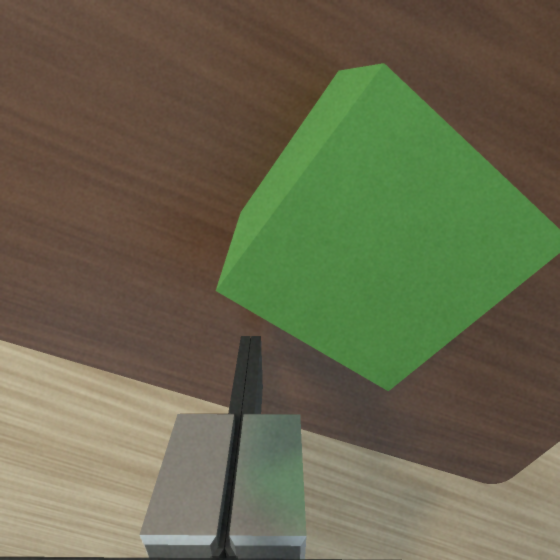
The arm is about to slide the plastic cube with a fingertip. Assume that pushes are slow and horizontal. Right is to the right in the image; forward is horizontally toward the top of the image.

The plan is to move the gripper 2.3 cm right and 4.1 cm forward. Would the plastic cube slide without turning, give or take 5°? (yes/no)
yes

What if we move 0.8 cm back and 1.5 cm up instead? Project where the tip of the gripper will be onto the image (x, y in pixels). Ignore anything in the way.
(250, 413)

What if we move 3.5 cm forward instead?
(247, 271)
